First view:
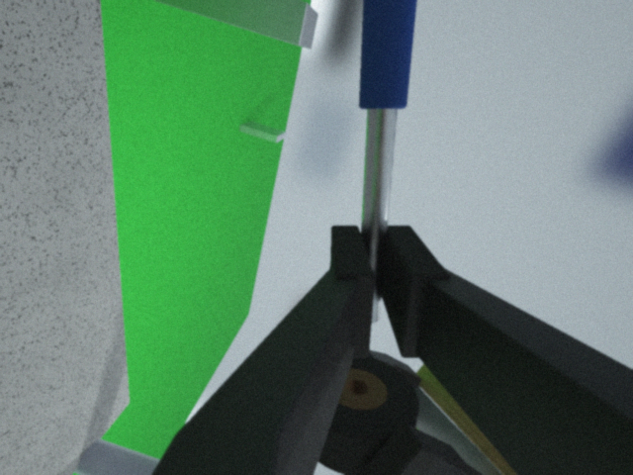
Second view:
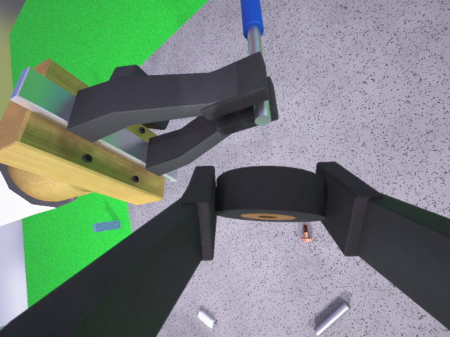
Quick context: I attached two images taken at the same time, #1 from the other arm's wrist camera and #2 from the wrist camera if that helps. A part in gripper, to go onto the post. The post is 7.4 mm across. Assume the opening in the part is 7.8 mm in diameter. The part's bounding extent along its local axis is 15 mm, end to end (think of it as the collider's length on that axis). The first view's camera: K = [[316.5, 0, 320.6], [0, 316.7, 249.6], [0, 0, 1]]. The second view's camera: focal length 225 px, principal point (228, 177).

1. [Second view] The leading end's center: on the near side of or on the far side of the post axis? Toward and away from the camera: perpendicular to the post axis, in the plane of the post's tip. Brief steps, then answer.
The second view: leading end at (268, 181), post at (262, 120)
The first view: leading end at (357, 387), post at (368, 316)
Let g be the gap along the axis, d the offset away from the second view's camera, and s the offset to the right in the second view
s ≈ -0.5 mm
In the second view it looks 24.6 mm out along the axis: 0.8 g + 0.59 d = 24.6
In the first view it looks -2.1 mm across the axis (right is positive): -0.91 d - 0.41 s = -2.1
Solving: g = 28.9 mm, d = 2.5 mm
=> far side

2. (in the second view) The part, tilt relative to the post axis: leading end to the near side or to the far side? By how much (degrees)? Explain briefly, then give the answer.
If it were straight, the part would be seen about 69° from end-on
It's seen about 75° from end-on
Its tail end leans 75 - 69 = 6° to the far side, so its leading end points to the near side
=> 6° to the near side

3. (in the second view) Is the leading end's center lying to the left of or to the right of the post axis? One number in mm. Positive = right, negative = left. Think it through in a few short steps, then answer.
Leading end at (268, 181), post at (262, 120)
Gap along the axis ≈ 28.7 mm
Pushed straight on, it lands at (262, 124)
Its miss has a component of 1.1 px left
Scale that way ≈ 2.22 px/mm
Offset = 1.1 / 2.22 = 0.5 mm
=> -0.5

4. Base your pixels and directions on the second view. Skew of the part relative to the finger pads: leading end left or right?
right

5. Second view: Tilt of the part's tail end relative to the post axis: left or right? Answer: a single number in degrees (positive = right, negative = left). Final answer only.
-7

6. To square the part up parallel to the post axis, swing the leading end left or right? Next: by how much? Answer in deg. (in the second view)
7° left

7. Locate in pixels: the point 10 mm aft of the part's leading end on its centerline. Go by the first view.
(354, 410)

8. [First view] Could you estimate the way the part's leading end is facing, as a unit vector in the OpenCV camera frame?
[0.08, -0.96, -0.26]

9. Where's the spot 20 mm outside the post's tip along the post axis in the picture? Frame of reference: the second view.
(267, 159)

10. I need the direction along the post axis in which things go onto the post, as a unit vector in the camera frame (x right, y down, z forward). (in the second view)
[-0.03, -0.92, 0.39]

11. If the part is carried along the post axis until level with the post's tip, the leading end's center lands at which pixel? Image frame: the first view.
(361, 318)

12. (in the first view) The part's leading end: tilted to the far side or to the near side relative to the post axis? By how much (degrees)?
9° to the far side

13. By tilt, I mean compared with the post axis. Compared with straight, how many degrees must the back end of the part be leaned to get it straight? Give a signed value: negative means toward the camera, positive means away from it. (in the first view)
+9°

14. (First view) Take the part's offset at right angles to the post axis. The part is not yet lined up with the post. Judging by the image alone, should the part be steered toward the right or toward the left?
Toward the right

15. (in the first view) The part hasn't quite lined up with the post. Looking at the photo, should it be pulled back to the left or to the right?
It should be pulled back to the right.
